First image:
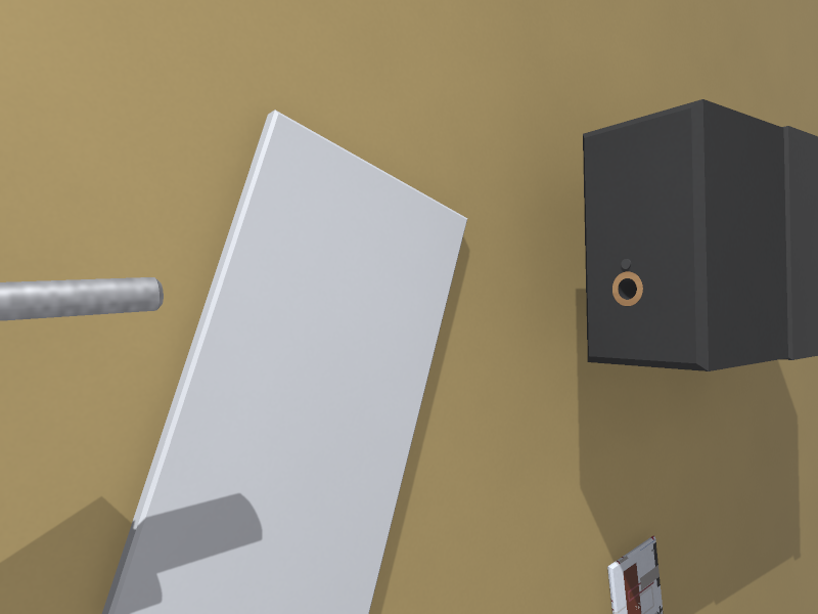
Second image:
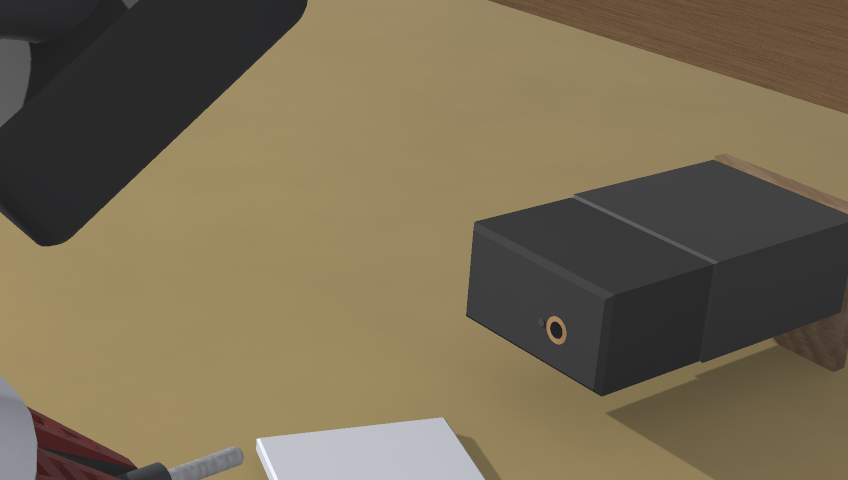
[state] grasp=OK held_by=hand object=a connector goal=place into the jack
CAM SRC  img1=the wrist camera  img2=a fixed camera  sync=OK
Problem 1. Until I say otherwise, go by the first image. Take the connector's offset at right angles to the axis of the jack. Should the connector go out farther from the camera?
No
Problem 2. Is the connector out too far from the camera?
Yes
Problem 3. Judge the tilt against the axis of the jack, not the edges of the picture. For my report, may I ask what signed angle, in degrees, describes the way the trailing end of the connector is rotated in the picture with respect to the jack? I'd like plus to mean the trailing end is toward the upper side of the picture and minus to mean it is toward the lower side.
-2.5°
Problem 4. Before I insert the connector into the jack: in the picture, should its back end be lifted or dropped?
Lifted
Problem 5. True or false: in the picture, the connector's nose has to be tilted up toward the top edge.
False
